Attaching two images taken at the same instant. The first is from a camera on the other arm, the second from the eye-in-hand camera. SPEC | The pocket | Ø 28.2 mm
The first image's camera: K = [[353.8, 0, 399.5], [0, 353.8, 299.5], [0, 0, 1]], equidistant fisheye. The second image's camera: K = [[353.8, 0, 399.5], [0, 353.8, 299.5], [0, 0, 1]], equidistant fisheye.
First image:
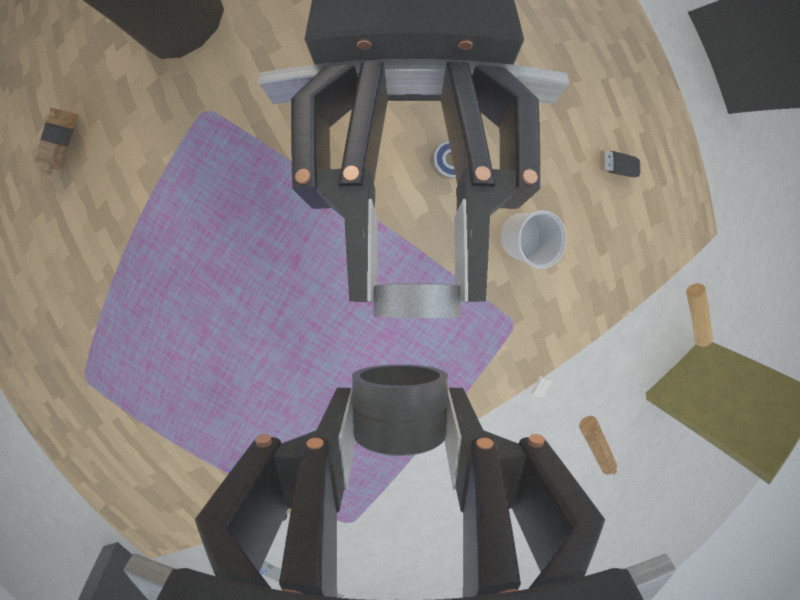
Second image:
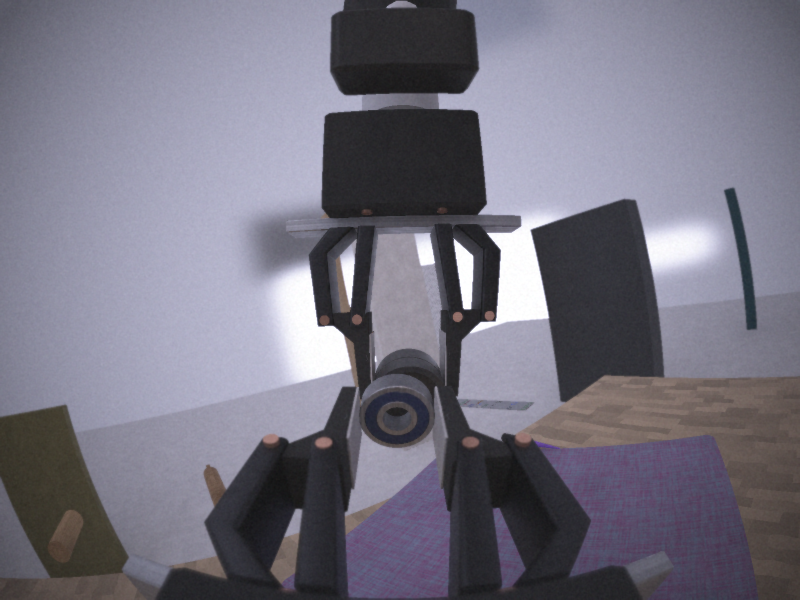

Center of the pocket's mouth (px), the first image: [400, 374]
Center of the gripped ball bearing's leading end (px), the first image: [417, 316]
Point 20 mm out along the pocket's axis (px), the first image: [400, 318]
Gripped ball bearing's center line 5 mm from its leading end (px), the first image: [417, 300]
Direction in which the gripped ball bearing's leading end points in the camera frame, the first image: [0.00, 1.00, -0.01]
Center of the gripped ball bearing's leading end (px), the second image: [397, 405]
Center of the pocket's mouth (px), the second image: [409, 400]
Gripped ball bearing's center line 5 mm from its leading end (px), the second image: [397, 412]
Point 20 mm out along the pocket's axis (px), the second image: [411, 423]
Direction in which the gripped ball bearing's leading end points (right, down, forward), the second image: [-0.01, -0.25, 0.97]
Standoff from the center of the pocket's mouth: 21.5 mm
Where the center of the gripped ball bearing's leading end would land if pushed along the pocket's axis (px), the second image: [396, 382]
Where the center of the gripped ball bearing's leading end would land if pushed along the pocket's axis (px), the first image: [416, 381]
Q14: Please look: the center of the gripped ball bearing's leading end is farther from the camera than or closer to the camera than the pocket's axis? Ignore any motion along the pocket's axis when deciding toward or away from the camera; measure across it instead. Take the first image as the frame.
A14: Closer
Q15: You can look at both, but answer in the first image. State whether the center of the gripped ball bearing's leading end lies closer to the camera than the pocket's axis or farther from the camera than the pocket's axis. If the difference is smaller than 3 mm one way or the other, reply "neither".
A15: Closer
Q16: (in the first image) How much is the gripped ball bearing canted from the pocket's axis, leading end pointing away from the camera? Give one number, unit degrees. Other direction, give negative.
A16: -3
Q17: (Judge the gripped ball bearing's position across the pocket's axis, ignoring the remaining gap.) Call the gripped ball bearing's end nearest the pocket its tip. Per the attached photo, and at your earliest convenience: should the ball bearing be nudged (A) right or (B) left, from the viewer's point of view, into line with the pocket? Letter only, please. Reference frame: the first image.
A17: B
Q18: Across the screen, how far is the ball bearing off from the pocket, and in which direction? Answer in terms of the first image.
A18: 5.6 mm to the right
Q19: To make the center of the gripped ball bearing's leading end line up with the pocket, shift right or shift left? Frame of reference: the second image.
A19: Right
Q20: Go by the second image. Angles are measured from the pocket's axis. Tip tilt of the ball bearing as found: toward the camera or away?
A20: As found, the tip is tilted 3° toward the camera.
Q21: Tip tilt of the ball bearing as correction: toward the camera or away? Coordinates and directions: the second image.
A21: As correction, the tip should be tilted 3° away from the camera.
